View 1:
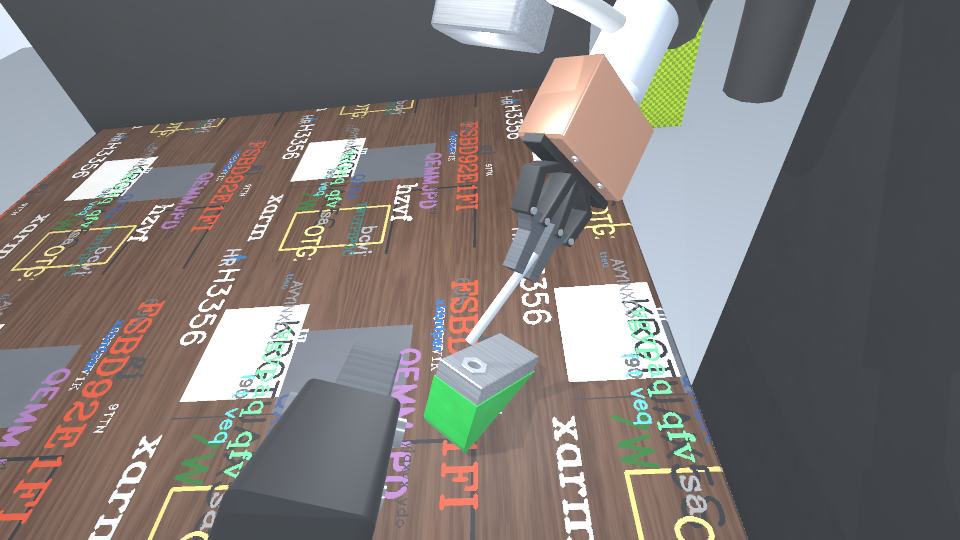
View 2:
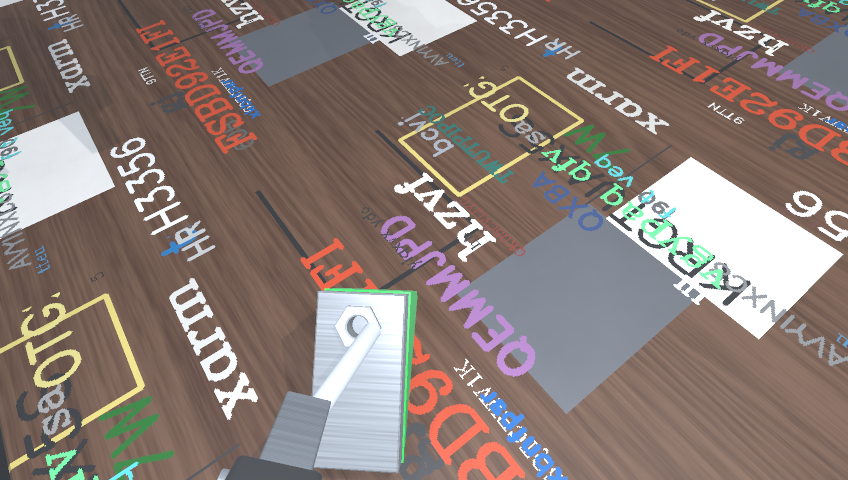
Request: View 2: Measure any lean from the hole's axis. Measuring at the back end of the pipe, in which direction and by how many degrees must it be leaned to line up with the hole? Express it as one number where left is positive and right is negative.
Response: -10°
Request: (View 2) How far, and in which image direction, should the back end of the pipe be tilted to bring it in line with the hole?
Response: 10° to the right
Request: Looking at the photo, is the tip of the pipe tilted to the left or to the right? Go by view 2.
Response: To the right.
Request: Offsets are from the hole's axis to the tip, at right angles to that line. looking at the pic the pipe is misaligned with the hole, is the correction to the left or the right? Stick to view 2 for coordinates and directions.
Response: to the left
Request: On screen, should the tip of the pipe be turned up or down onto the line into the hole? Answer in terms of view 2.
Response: down
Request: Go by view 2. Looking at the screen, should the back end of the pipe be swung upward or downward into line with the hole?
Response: upward
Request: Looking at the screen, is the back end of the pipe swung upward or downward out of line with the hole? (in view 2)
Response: downward
